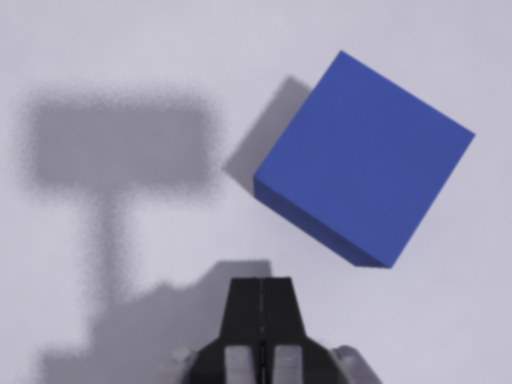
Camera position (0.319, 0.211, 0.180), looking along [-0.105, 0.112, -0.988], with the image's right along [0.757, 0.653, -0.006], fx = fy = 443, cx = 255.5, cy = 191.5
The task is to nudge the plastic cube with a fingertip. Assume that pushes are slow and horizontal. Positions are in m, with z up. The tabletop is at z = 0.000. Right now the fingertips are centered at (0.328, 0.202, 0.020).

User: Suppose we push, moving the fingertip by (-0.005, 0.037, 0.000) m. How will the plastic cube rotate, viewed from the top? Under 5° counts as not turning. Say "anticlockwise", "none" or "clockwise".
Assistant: none
